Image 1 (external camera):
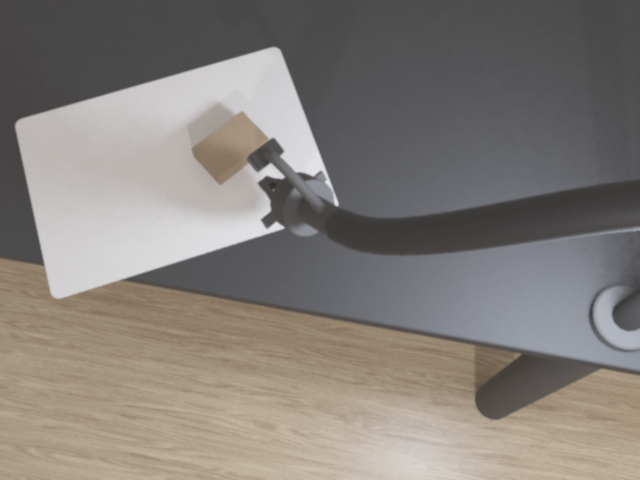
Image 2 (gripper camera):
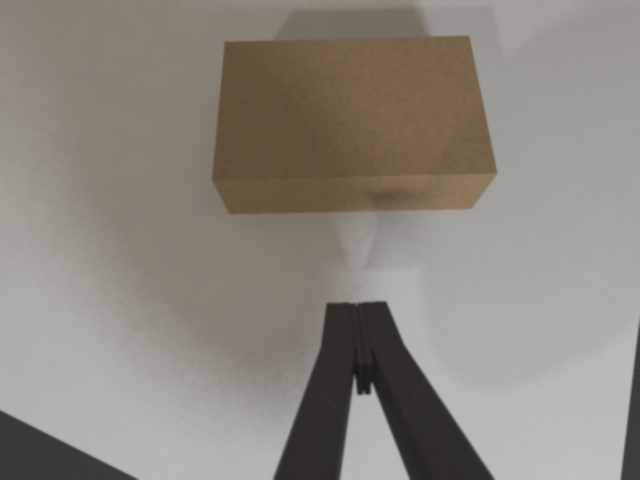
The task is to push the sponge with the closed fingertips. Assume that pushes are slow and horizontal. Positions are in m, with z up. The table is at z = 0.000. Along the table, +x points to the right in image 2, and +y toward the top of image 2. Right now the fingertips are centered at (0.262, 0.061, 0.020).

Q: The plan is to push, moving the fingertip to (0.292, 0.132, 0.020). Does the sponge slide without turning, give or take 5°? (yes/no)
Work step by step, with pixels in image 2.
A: The push goes from (356, 317) to (429, 127).
In image 2, it goes mostly up.
The center of mass is at (348, 125). Projected to the push's height, it's at (349, 114).
The push's line passes right of the center of mass.
Pushing up, right of the center of mass, turns it counterclockwise.
Answer: no
